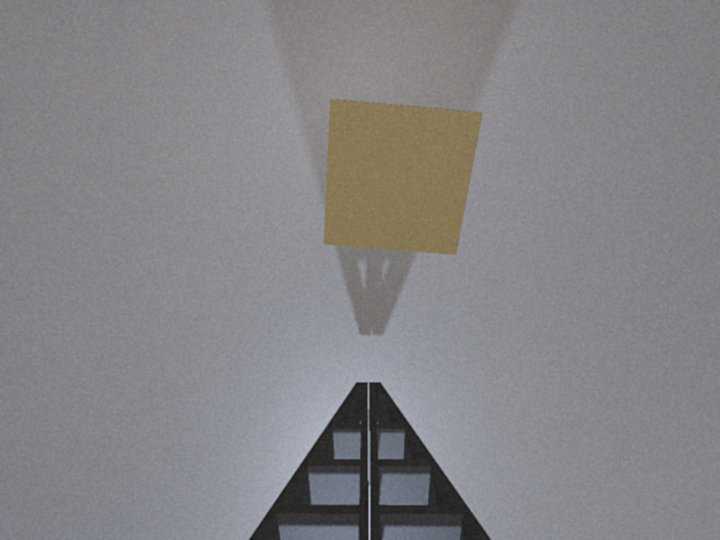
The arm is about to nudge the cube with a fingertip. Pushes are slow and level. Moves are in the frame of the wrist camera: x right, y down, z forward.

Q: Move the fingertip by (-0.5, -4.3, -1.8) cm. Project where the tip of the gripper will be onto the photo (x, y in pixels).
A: (346, 212)

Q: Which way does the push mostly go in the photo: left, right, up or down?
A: up

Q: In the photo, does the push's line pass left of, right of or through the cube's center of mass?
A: Left of it

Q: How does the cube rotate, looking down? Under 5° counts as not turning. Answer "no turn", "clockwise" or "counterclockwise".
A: clockwise

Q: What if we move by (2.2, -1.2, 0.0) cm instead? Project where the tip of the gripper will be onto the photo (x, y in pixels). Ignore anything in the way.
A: (459, 351)

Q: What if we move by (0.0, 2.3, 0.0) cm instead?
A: (368, 493)
